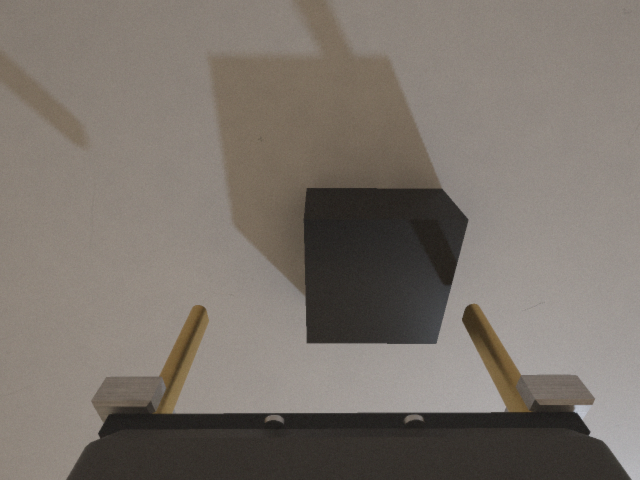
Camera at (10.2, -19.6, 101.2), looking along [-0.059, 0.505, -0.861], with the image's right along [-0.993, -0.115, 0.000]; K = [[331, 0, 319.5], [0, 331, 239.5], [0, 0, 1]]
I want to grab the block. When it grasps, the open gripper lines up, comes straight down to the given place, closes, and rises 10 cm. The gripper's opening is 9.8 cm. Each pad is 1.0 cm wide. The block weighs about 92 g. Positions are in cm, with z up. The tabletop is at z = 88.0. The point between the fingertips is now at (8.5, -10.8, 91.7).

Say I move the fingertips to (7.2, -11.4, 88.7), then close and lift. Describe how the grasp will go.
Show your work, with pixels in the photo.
Open fingertips: (255, 261) and (471, 260)
Their height above the table: 0.7 cm
Way in: clear.
The fingers overlap it by 2.2 cm from their tips.
Width at the pads: 5.6 cm
Once gripped, the pads press on it head-on.
Weight: about 92 g
Center of mass: (372, 267), 0.2 cm horizontally from the middle of where it's gripped
The pads can hold that.
Answer: It's held firmly, and lifts cleanly.

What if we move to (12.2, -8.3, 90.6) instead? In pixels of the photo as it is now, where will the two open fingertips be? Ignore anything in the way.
(135, 332) and (355, 331)

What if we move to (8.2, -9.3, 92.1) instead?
(214, 351) and (461, 350)

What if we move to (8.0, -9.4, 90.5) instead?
(229, 320) and (454, 319)

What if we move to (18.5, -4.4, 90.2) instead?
(21, 372) and (216, 371)

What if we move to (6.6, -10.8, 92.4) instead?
(254, 333) and (521, 332)
